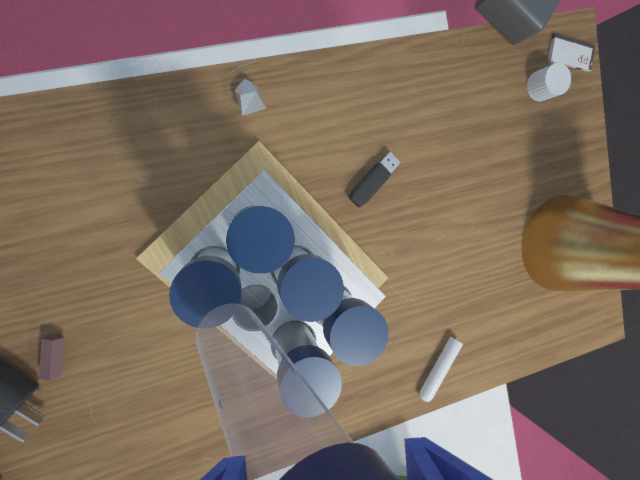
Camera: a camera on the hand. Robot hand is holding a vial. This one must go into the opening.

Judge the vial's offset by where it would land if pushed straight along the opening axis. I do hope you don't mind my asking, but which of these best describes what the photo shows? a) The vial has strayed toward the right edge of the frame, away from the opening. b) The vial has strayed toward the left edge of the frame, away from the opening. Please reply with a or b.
b
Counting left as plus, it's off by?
12.8 mm
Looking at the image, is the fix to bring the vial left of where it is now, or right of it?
The fix is to bring it right.
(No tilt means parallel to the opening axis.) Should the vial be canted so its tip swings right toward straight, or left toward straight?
Right
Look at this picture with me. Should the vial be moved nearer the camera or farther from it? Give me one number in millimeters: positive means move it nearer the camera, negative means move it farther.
-12.3 mm
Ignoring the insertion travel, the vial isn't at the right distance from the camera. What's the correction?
Move it farther from the camera.
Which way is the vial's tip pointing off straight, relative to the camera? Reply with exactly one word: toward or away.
toward
